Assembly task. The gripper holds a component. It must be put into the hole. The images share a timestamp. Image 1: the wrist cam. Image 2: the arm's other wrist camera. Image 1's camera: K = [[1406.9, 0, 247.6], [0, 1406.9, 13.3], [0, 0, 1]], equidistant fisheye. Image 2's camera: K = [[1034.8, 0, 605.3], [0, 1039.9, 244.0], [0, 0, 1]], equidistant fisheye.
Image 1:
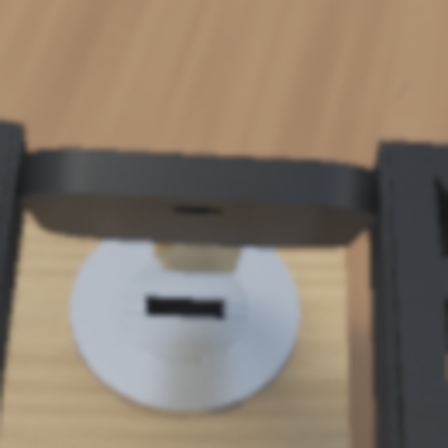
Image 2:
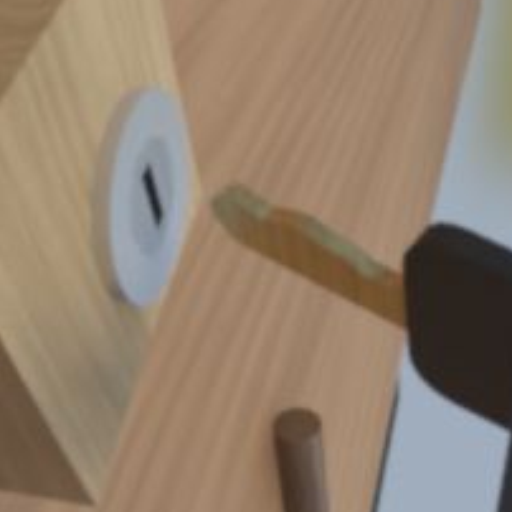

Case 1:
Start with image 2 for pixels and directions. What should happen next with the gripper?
Swing the component's rear end 18 degrees up in the image and 18 degrees away from the camera, pivoting on its tip. Move the component 2 mm toward the camera. Then push it straight in.
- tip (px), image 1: (195, 263)
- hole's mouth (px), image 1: (185, 307)
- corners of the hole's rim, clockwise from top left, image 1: (145, 294), (225, 299), (225, 320), (144, 316)
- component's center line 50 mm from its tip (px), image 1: (198, 191)
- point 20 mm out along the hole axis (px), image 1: (188, 212)
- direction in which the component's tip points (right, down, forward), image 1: [-0.04, 0.29, 0.96]
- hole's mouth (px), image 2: (152, 196)
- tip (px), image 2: (217, 200)
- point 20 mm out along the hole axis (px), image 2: (307, 209)
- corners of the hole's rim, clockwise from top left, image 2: (148, 160), (163, 214), (156, 231), (141, 177)
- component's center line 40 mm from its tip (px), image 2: (496, 342)
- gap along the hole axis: 8 mm
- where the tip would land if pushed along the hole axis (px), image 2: (157, 195)
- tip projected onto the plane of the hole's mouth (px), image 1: (194, 299)
